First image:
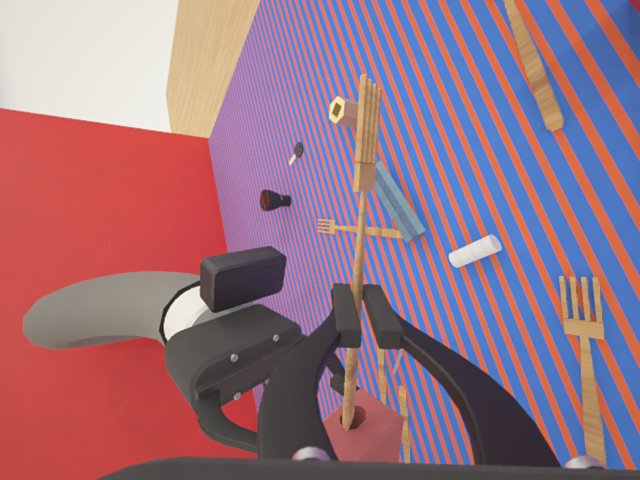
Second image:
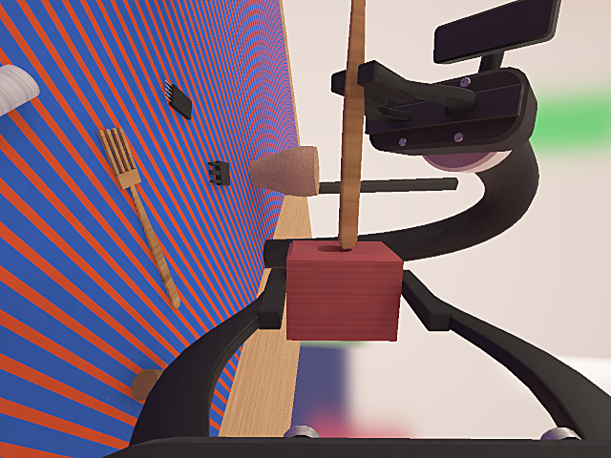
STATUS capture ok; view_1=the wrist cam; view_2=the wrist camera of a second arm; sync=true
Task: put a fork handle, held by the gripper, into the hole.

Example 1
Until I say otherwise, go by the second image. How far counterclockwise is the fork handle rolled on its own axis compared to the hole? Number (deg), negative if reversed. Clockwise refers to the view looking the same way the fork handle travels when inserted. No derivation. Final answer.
17

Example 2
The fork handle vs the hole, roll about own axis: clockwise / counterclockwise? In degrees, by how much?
counterclockwise, 17 degrees

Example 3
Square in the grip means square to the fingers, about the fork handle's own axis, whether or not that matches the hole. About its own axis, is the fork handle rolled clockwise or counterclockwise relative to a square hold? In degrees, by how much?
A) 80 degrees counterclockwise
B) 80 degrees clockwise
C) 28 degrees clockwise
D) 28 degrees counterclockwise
C

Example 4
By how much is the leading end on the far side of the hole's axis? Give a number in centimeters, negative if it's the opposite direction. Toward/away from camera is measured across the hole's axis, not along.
0.2

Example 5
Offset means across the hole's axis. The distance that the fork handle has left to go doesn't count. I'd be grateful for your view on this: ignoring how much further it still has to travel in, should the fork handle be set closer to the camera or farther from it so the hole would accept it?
closer
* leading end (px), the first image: [347, 425]
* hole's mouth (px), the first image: [353, 416]
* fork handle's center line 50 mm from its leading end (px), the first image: [354, 335]
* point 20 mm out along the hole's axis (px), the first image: [356, 383]
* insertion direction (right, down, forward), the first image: [-0.03, 0.97, 0.24]
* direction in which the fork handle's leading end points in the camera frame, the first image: [-0.03, 0.97, 0.24]
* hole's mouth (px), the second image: [333, 248]
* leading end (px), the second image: [347, 247]
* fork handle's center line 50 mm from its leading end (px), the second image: [352, 131]
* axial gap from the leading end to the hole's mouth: 0.0 cm
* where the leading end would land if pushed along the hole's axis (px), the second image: [347, 248]
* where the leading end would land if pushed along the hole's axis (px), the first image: [347, 426]
